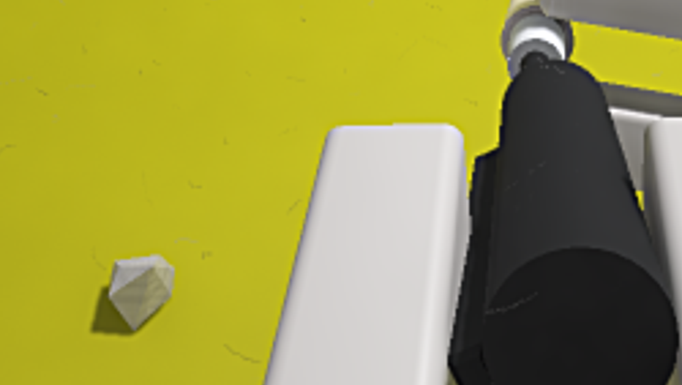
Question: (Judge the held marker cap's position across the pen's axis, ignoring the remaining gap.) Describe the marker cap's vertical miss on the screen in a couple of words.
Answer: Too far down
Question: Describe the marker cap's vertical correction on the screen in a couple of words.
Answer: Move it up
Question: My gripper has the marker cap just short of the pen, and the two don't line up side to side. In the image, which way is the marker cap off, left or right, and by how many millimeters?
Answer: Right, 2 mm
